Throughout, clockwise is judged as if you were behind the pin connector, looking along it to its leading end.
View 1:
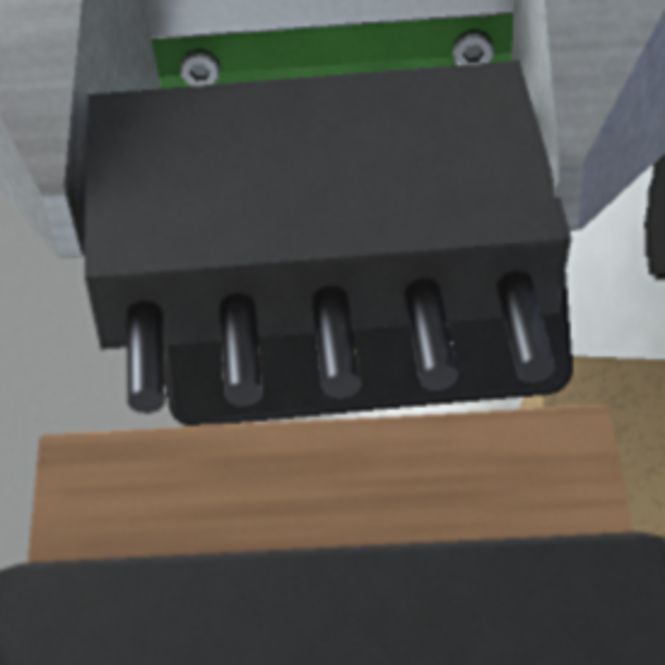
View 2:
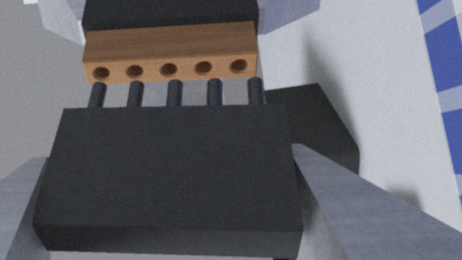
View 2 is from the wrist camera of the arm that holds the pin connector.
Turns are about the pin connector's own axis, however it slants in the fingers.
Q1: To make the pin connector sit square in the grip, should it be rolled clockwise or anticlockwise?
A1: clockwise
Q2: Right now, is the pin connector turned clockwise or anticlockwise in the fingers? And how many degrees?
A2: anticlockwise, 4 degrees
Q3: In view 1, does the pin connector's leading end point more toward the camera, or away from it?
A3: toward
